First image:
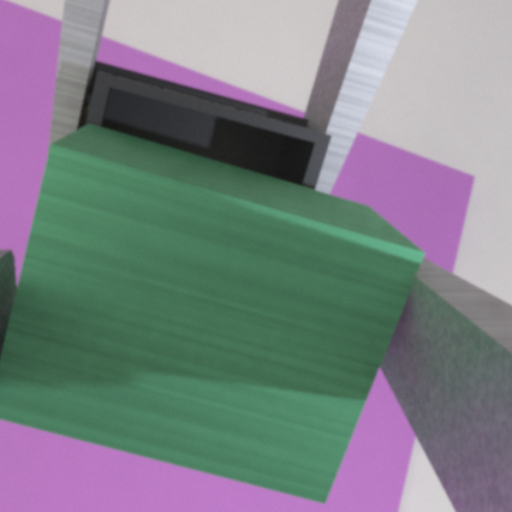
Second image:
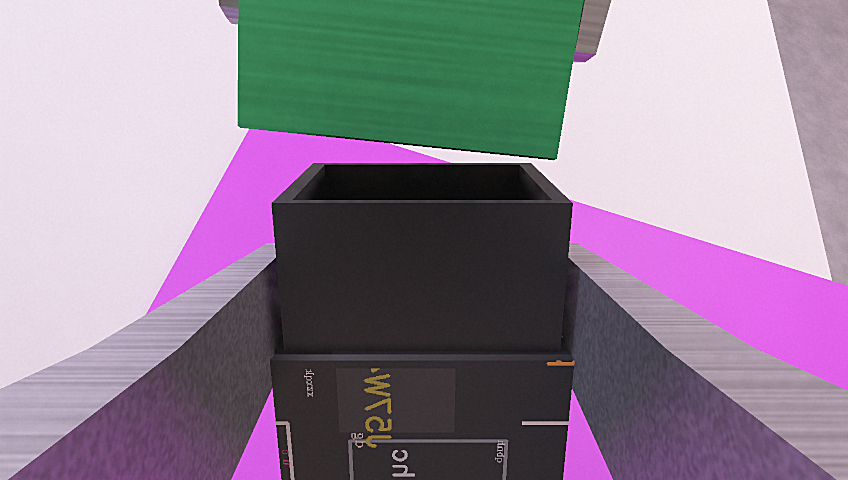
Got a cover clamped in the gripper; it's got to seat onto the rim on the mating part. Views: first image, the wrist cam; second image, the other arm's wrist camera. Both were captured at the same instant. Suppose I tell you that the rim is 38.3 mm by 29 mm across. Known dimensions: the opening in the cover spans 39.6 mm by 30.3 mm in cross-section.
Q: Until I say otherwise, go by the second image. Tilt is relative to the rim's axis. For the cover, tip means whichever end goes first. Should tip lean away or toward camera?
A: away

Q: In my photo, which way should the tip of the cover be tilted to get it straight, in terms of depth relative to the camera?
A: Away from the camera

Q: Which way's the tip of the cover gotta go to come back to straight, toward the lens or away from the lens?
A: Away

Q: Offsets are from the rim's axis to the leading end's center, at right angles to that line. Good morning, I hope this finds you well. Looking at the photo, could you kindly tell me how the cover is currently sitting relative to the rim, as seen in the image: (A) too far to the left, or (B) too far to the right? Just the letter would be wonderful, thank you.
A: A

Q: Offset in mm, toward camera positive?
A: -10.9 mm

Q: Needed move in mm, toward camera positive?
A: 10.9 mm

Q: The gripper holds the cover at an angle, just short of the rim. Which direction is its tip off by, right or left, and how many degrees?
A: Left, 6 degrees

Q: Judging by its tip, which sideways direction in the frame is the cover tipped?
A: Left
